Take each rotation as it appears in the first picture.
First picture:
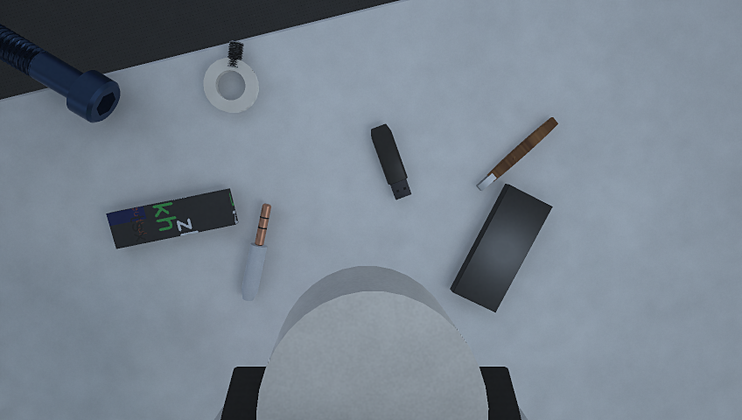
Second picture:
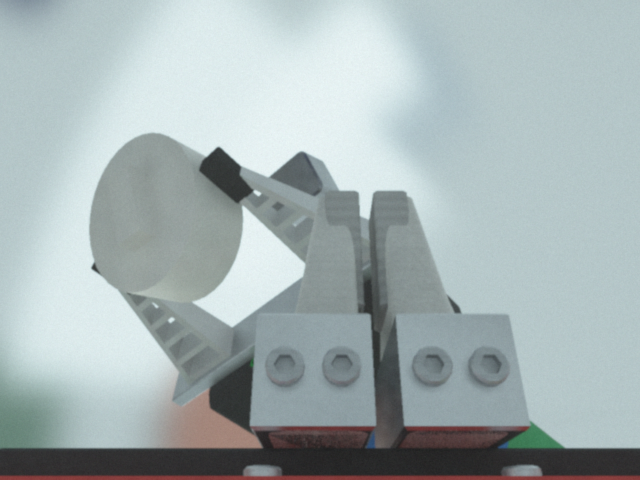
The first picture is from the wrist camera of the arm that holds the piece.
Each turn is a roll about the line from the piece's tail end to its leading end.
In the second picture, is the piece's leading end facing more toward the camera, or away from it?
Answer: Toward
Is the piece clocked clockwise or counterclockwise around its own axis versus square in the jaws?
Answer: Counterclockwise
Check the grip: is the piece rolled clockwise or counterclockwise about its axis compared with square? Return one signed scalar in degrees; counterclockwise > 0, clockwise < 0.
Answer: 5.0
